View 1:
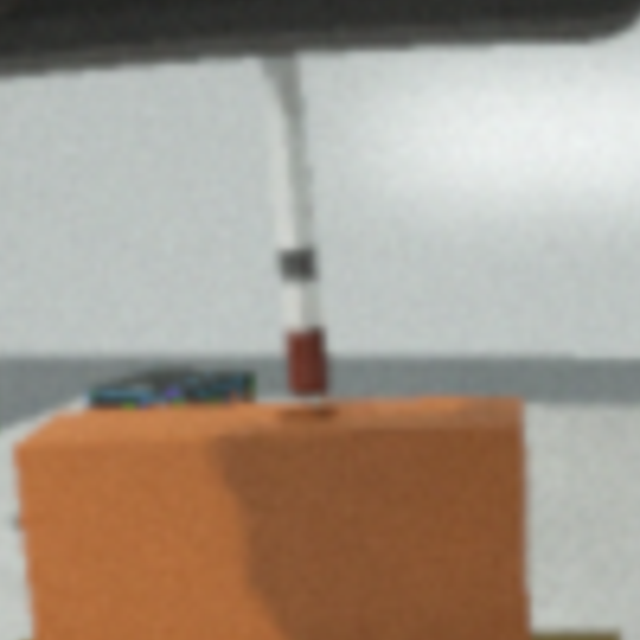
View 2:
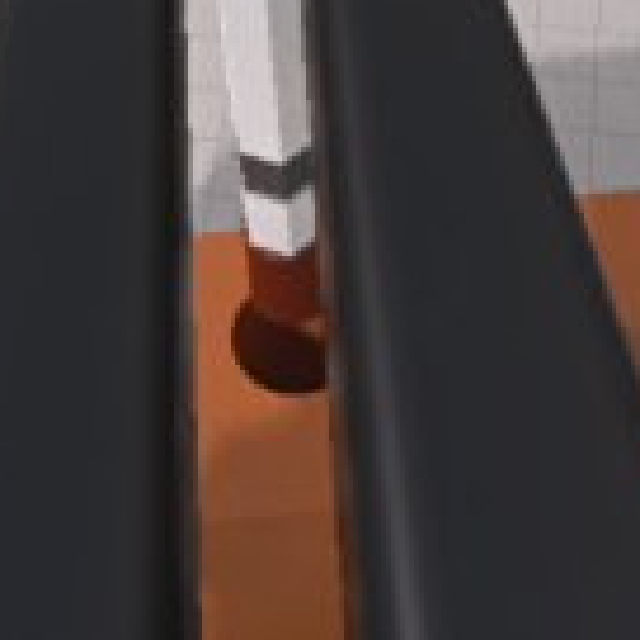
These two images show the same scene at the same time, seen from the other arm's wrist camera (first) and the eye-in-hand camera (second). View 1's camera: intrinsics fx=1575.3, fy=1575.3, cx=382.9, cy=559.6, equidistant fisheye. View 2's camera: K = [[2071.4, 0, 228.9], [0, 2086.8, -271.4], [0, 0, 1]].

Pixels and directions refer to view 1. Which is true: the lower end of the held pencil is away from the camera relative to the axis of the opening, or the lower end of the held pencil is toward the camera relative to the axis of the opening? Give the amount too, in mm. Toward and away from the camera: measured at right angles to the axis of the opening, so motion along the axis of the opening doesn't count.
away, 3 mm
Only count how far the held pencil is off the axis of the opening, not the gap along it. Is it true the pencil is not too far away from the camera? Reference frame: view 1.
No
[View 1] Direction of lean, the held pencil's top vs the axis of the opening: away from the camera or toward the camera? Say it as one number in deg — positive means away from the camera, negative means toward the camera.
+1
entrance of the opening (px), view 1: (309, 413)
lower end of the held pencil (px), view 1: (311, 396)
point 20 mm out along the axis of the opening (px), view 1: (303, 311)
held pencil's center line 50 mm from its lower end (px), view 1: (287, 140)
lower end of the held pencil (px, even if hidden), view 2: (291, 292)
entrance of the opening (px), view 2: (294, 336)
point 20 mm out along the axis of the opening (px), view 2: (292, 229)
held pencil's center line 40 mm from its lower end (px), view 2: (267, 55)
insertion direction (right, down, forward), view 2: [0.03, 0.70, 0.71]
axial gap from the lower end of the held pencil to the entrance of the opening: 3 mm
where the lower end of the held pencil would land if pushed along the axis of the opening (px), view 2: (292, 306)
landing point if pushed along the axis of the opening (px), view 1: (311, 410)
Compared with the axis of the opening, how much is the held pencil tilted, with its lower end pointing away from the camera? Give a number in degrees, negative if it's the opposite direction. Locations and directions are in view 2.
0
